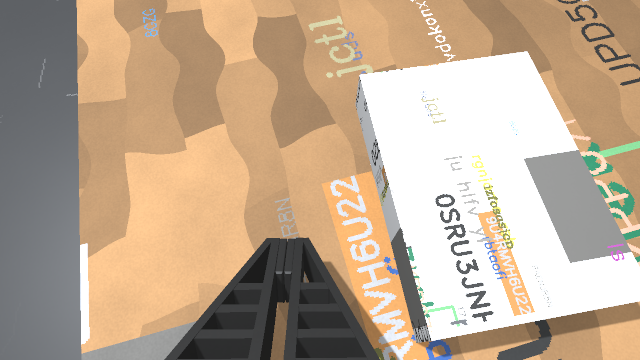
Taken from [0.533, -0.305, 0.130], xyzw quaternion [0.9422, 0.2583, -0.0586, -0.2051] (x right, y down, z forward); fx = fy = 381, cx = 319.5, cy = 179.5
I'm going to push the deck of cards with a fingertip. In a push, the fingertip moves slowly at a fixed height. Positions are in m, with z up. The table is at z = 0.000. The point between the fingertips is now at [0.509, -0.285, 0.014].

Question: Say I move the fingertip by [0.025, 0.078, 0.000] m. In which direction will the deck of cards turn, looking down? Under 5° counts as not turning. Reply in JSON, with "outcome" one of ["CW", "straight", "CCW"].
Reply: {"outcome": "CW"}

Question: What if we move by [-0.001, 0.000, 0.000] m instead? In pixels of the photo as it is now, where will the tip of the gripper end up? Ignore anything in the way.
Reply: [284, 250]

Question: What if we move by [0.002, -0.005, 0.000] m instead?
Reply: [284, 269]
